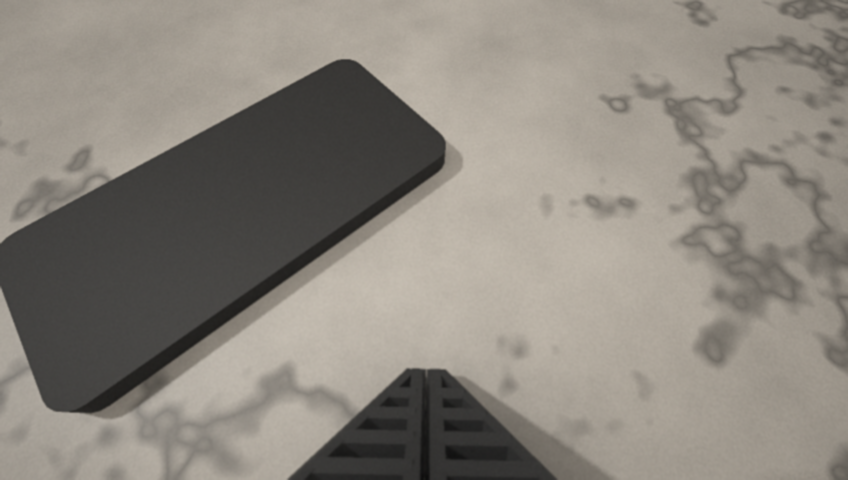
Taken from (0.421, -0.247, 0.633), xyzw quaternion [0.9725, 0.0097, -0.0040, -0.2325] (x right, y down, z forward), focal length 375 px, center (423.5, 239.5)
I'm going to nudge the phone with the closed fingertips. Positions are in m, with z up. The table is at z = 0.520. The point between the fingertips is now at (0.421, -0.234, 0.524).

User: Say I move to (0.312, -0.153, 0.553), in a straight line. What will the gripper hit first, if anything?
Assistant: Nothing

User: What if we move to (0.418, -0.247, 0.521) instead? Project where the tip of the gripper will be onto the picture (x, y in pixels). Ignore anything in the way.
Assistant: (412, 431)

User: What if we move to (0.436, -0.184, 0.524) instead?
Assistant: (472, 220)

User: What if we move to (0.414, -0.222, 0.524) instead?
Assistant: (400, 333)
